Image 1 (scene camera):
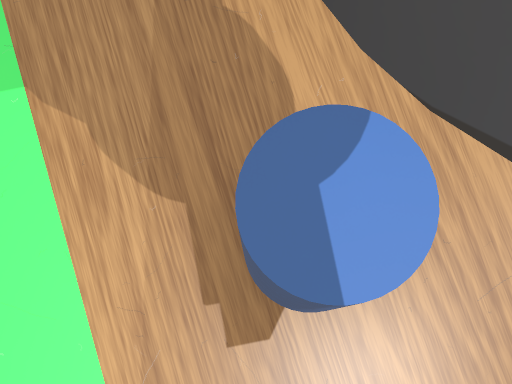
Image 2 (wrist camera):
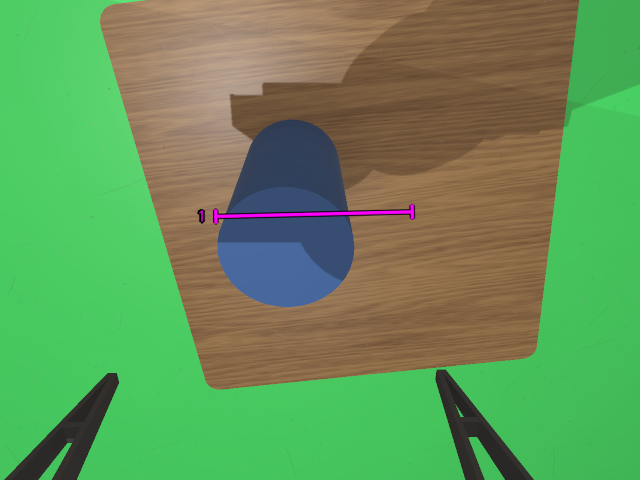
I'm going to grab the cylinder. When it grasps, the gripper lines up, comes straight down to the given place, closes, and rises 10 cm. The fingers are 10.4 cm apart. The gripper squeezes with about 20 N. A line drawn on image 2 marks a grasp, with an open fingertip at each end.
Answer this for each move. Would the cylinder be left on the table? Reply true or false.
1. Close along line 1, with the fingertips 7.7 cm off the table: false
